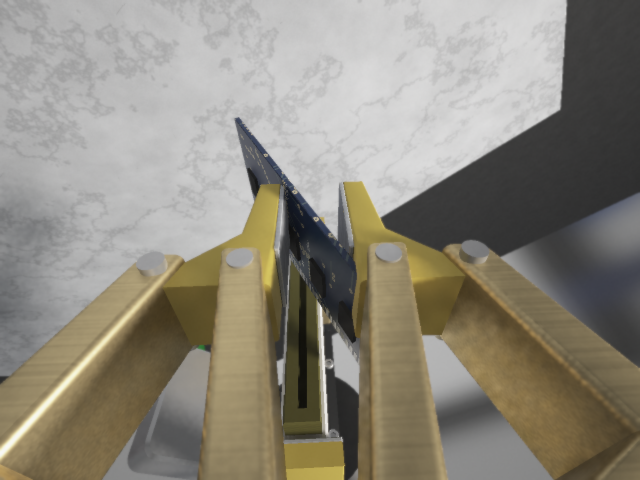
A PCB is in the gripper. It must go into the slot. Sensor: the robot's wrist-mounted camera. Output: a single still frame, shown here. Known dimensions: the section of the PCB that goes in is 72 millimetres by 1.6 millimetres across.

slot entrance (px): [302, 291]
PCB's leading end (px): [300, 270]
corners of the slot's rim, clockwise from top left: [300, 225], [305, 225], [307, 404], [297, 404]
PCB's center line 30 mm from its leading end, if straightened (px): [294, 188]
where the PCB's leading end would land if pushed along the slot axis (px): [301, 285]
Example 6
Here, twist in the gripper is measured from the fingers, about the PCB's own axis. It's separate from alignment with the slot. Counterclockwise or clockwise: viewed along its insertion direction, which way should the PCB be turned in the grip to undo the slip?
It should be turned clockwise in the grip.
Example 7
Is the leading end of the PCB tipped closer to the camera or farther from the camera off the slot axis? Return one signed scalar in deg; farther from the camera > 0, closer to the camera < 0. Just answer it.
10
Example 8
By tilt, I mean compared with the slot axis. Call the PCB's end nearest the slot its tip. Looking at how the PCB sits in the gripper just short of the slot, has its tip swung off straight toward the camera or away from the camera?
Its tip has swung 10° away from the camera.
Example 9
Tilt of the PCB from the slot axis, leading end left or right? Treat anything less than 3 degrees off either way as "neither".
neither
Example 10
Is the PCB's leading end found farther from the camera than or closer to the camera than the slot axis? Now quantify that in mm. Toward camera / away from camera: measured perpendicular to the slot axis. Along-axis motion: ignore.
farther, 3 mm
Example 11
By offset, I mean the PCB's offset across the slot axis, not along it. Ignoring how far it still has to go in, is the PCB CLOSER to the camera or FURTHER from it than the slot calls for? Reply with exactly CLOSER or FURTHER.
FURTHER
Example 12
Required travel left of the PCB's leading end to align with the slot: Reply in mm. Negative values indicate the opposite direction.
0
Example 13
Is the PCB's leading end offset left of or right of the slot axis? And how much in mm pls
0 mm
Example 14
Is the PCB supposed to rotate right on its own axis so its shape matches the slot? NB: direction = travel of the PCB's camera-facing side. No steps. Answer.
no
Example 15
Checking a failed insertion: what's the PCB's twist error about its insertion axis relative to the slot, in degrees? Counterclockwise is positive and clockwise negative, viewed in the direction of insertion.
28°
